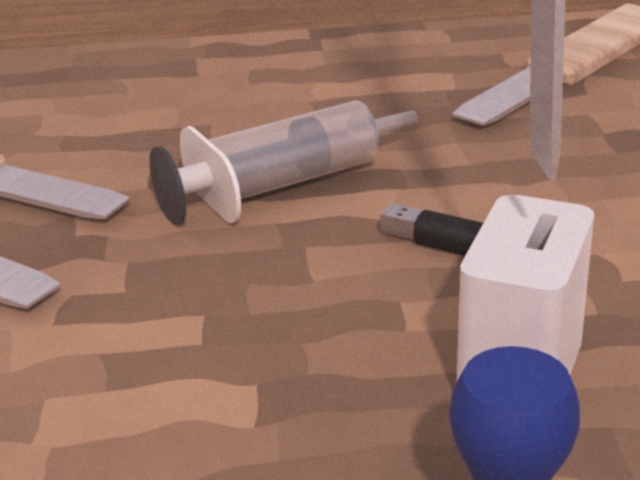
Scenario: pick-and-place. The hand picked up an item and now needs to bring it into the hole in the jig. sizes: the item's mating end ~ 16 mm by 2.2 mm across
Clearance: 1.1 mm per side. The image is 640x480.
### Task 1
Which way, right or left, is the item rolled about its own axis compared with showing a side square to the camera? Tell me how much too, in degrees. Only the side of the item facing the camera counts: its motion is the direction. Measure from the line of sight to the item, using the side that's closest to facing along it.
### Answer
right, 19 degrees
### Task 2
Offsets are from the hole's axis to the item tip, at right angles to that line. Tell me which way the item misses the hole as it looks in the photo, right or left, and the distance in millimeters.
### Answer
Left, 0.7 millimeters
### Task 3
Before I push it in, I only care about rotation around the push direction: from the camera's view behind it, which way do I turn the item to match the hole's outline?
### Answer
Clockwise
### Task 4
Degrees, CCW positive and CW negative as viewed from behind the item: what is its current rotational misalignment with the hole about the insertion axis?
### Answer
31°
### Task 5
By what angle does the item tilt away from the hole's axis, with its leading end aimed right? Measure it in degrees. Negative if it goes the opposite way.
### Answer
2
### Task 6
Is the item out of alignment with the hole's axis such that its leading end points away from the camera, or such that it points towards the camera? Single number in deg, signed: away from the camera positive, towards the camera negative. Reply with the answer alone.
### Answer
-1
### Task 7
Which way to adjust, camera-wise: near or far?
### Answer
Far.
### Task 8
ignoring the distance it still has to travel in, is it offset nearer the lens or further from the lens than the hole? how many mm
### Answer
nearer the lens, 5.8 mm
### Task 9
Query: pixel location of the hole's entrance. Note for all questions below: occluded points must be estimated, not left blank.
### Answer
(542, 231)
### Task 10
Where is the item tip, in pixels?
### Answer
(543, 168)
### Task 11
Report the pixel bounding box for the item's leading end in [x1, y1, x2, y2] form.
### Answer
[532, 155, 555, 181]
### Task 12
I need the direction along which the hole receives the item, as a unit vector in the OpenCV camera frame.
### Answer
[0.03, 0.86, 0.51]
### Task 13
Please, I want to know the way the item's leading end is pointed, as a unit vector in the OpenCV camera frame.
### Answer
[0.07, 0.87, 0.49]
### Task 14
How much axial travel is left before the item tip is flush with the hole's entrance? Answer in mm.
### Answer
20.9 mm
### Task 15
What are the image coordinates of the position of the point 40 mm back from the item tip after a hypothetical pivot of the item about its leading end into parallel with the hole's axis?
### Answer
(555, 8)
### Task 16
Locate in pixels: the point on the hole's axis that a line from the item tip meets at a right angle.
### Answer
(547, 157)
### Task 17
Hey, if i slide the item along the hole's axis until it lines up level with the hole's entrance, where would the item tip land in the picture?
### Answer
(538, 242)
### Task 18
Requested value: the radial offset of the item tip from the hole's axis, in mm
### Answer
5.9 mm
